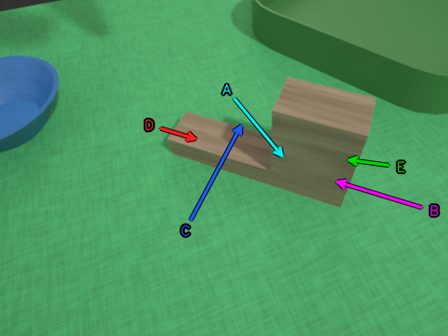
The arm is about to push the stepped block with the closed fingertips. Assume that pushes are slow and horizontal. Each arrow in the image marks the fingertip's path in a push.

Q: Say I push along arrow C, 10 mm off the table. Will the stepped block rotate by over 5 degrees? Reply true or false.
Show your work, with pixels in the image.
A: The push goes from (190, 219) to (240, 126).
In the image, it goes mostly up.
The center of mass is at (288, 147). Projected to the push's height, it's at (287, 163).
The push's line passes left of the center of mass.
Pushing up, left of the center of mass, turns it clockwise.
Answer: true
